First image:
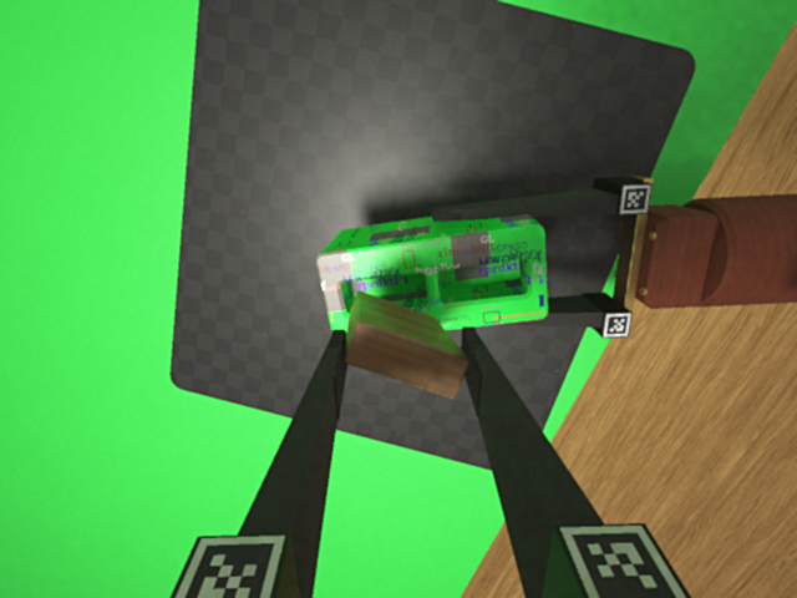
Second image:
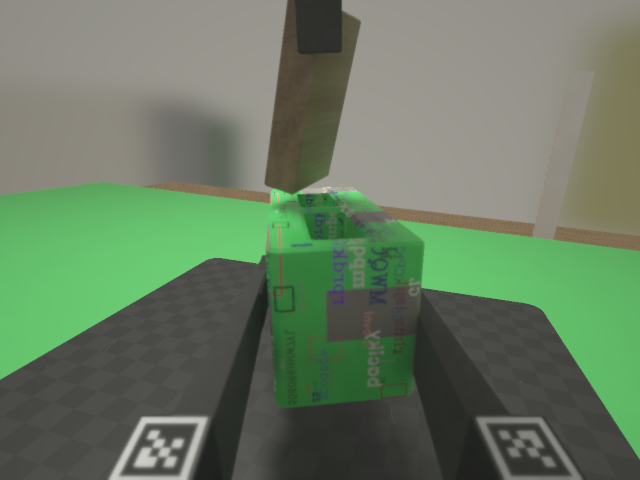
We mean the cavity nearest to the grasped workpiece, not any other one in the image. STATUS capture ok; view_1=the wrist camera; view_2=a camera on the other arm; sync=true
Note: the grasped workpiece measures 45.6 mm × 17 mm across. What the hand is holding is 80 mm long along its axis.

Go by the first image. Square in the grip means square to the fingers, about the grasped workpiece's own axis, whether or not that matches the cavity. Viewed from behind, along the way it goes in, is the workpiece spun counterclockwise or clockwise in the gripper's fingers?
clockwise

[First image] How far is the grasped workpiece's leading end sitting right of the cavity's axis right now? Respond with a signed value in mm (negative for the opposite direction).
7.5

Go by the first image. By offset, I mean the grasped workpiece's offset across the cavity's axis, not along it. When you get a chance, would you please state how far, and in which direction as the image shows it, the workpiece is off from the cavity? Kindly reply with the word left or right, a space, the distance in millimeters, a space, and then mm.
right 7.5 mm

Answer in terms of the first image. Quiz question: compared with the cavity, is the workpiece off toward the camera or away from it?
Away from it

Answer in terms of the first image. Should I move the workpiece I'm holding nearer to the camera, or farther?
I should move it nearer.

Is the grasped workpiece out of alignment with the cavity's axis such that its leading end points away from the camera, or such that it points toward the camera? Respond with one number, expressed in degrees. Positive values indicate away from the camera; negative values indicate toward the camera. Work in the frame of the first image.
15

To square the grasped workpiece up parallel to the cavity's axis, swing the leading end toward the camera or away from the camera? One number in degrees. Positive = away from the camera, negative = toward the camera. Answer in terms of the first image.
-15

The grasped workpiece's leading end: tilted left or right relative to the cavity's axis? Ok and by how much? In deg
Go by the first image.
left, 7°

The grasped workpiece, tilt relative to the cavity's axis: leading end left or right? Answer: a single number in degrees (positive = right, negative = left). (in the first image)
-7

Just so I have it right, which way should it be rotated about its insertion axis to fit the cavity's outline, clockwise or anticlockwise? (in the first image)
Anticlockwise

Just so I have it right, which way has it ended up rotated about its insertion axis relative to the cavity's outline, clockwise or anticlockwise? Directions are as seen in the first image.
Clockwise
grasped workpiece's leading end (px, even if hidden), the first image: (391, 317)
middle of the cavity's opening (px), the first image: (384, 295)
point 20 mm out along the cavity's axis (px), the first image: (379, 309)
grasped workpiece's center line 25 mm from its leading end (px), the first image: (395, 328)
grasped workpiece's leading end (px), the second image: (298, 180)
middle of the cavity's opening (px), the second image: (316, 197)
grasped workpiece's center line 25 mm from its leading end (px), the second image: (306, 134)
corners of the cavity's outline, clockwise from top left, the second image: (296, 190), (328, 189), (341, 205), (301, 206)
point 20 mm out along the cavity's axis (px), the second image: (315, 161)
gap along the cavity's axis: 10.2 mm
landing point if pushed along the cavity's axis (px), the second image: (299, 199)
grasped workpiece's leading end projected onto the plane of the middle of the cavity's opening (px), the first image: (393, 310)

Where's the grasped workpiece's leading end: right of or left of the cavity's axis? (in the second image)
left

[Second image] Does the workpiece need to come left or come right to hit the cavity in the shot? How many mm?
Right, 9.6 mm
